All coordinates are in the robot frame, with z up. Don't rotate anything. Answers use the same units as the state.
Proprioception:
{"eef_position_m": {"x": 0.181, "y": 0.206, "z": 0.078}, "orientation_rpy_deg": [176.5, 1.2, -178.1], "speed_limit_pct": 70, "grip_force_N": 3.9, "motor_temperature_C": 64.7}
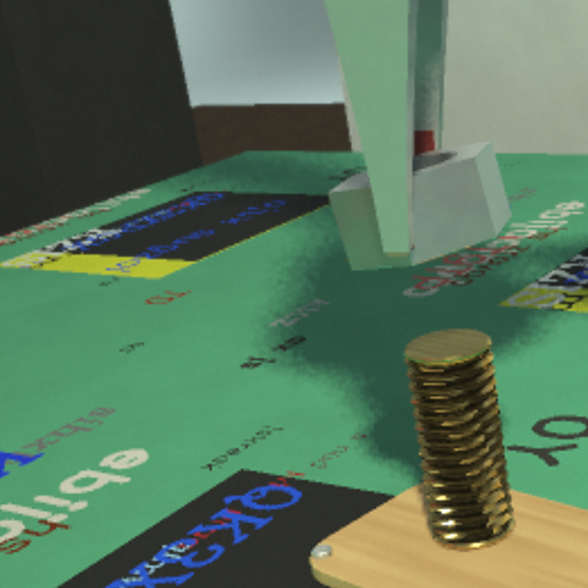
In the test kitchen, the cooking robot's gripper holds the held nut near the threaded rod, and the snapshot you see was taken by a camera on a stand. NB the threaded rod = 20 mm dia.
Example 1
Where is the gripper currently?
{"x": 0.181, "y": 0.206, "z": 0.078}
